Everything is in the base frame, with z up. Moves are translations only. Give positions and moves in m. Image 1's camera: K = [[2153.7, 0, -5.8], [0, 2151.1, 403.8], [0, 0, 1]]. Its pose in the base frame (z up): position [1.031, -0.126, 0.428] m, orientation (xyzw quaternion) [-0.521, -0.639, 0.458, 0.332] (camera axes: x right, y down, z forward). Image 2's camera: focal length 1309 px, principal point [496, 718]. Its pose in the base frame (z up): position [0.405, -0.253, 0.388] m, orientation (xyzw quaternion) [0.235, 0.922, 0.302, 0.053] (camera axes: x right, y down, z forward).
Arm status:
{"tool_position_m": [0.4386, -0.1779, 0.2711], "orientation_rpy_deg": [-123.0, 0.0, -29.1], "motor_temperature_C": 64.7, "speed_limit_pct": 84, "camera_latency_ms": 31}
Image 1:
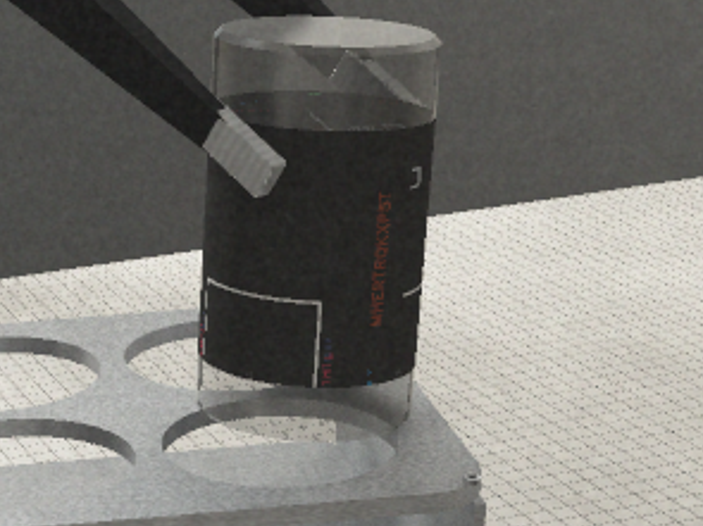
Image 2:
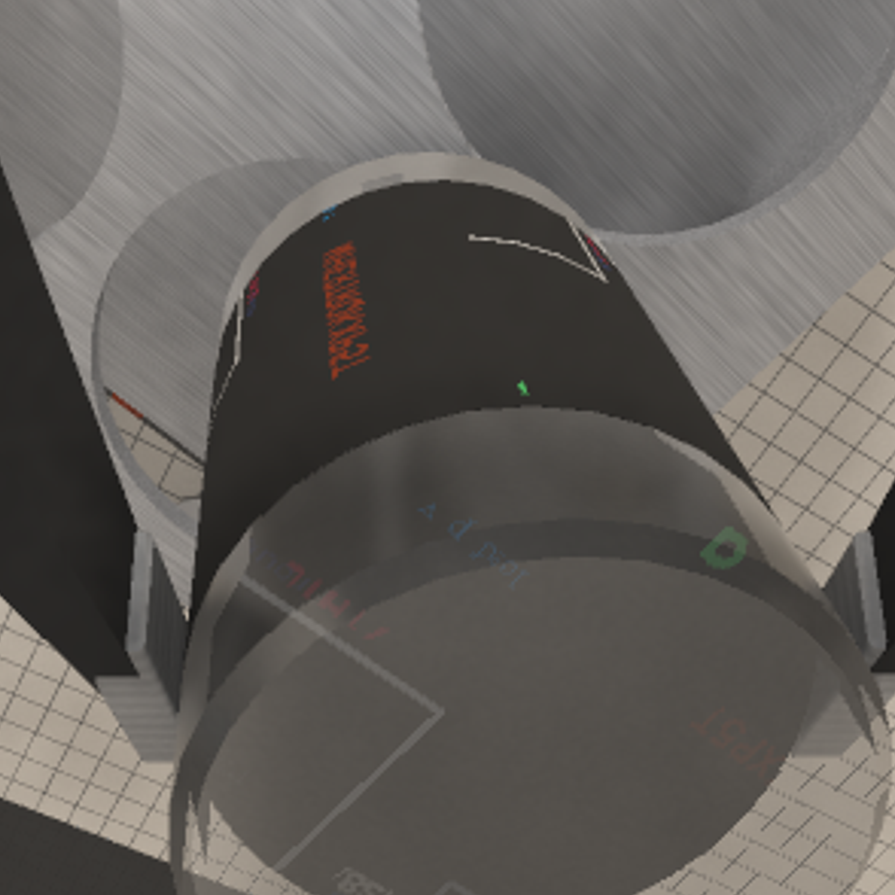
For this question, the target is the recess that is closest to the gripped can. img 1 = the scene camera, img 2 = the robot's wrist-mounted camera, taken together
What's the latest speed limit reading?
84%
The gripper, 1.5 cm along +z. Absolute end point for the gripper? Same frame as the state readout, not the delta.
[0.4386, -0.1779, 0.2861]
